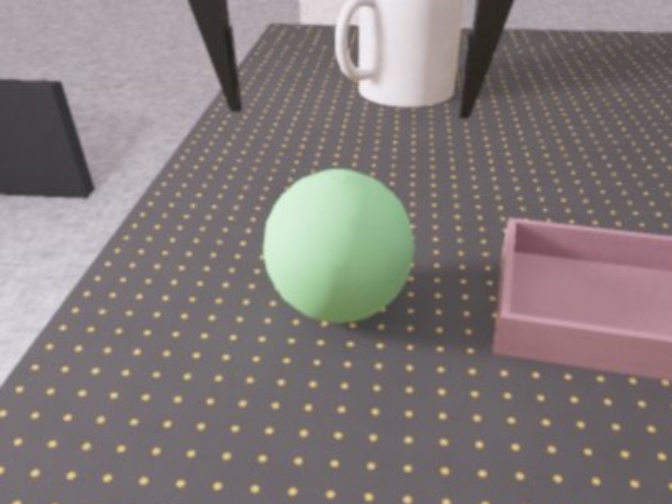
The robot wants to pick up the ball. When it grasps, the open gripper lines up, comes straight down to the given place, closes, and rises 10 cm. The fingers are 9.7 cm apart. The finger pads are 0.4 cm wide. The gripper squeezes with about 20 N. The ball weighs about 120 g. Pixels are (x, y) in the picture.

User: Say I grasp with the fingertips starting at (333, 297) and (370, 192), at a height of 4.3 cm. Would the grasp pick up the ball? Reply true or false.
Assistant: true
